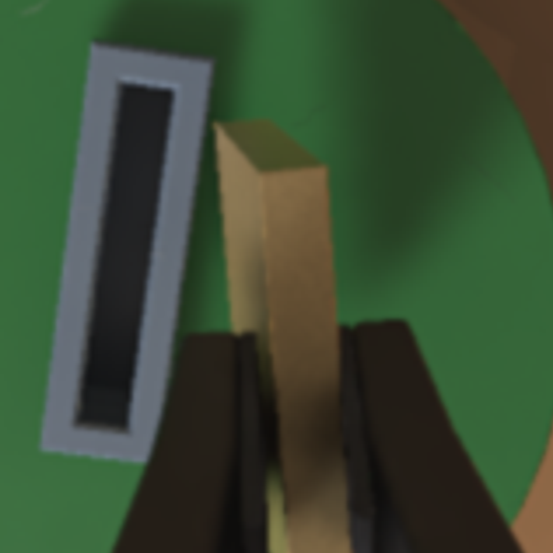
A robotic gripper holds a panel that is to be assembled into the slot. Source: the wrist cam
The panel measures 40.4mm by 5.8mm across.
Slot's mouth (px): [125, 260]
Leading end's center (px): [255, 300]
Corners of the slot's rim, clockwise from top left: [121, 81], [176, 89], [128, 430], [76, 423]
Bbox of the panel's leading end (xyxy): [215, 118, 294, 473]
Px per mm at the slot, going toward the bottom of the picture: 8.5
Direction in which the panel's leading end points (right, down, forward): [-0.12, -0.21, 0.97]
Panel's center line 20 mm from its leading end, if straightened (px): [265, 347]
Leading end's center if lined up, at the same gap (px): [123, 273]
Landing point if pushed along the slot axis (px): [253, 286]
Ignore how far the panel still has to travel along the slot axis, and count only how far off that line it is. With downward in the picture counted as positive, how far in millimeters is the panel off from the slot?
+3.2 mm
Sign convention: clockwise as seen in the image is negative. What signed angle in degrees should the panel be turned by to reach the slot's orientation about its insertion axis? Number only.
-13
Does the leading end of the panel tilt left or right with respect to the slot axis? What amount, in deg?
4 deg left
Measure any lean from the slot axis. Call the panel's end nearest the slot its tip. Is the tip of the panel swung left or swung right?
It's swung left.
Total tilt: 4 deg
